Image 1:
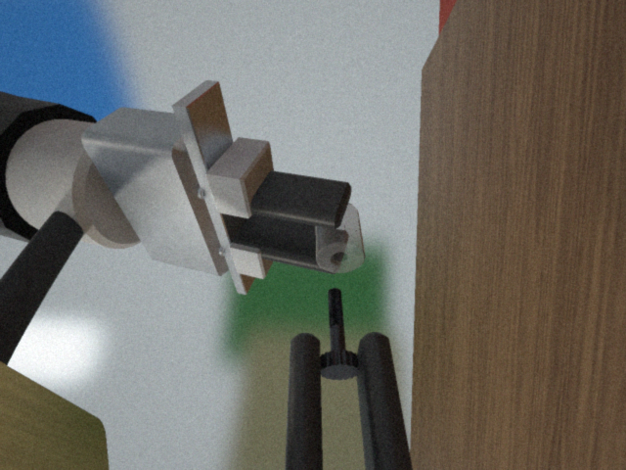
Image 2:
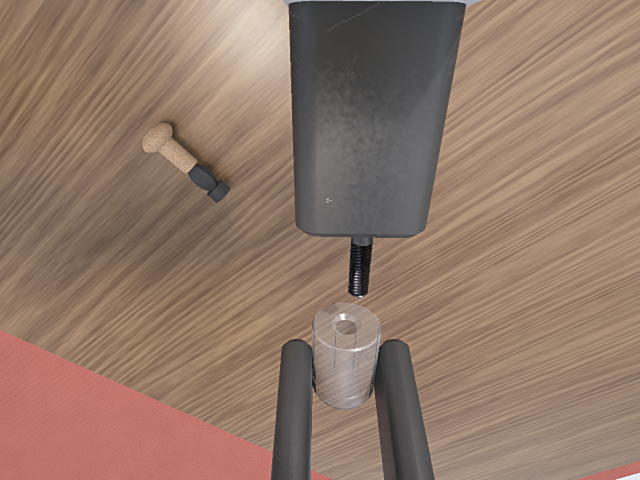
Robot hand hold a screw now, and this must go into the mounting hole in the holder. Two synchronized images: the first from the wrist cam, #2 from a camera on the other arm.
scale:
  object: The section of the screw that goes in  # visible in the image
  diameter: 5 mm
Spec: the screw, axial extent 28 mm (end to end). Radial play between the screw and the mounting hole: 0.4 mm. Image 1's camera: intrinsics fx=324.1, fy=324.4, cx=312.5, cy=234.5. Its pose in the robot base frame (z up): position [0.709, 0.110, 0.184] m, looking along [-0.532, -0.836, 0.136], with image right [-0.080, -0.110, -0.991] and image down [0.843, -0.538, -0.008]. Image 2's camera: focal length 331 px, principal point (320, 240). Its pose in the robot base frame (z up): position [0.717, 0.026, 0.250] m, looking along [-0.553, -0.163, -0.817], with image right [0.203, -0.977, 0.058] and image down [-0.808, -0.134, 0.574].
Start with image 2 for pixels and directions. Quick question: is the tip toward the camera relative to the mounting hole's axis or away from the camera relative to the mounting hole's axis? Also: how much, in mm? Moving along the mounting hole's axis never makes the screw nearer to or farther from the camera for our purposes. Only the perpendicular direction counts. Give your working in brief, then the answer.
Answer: Image 2: tip at (357, 291), mounting hole at (346, 323)
Image 1: tip at (334, 291), mounting hole at (340, 259)
Let g be the gap along the axis, d the offset away from image 2's camera, and s the offset to the right in image 2
s ≈ 2.4 mm
In image 2 it looks 7.8 mm out along the axis: 0.73 g + 0.68 d - 0.01 s = 7.8
In image 1 it looks -3.1 mm across the axis (right is positive): 0.98 d - 0.21 s = -3.1
Solving: g = 13.2 mm, d = -2.6 mm
Answer: Toward, 2.6 mm
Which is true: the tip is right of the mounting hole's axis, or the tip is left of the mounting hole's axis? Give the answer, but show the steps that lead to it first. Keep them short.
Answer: Tip at (357, 291), mounting hole at (346, 323)
Gap along the axis ≈ 13.2 mm
Pushed straight in, it lands at (354, 331)
Its miss has a component of 8.9 px right
Scale that way ≈ 3.77 px/mm
Offset = 8.9 / 3.77 = 2.4 mm
Answer: Right
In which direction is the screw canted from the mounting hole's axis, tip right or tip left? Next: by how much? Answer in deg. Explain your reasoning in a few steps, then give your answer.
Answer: Tip at (357, 291)
10 mm back along its center line: (360, 256)
If it were straight, that would be at (360, 256)
The difference has a component of 0.0 px left
At about 4.4 px/mm, that's 0.0 / 4.4 = 0.0 mm
Its back end leans asin(0.0 / 10) = 0° that way
Answer: 0 deg
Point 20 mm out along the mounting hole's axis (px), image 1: (344, 304)
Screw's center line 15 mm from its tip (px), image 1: (337, 330)
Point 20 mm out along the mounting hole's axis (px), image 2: (350, 261)
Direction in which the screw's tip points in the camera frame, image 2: [-0.01, 0.88, 0.48]
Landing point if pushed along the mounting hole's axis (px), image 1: (332, 262)
